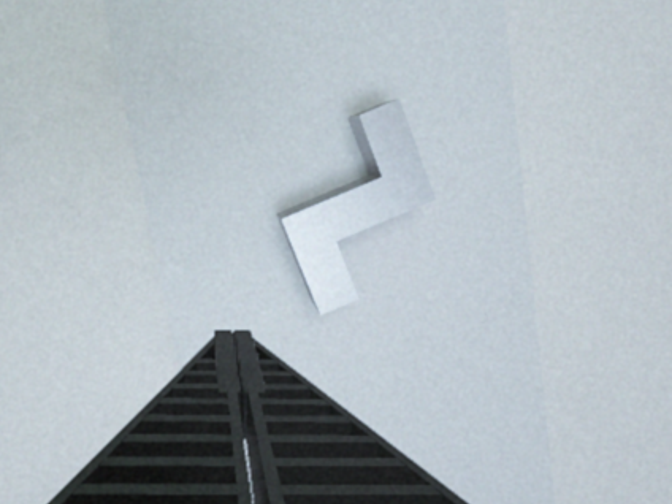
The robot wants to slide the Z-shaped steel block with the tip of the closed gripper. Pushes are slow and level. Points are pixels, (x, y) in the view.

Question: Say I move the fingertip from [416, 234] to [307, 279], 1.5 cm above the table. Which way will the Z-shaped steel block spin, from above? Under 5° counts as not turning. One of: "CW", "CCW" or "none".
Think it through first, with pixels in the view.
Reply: In the view, it goes mostly left.
The center of mass is at [352, 206].
The push's line passes below the center of mass.
Pushing left, below the center of mass, turns it clockwise.
Answer: CW
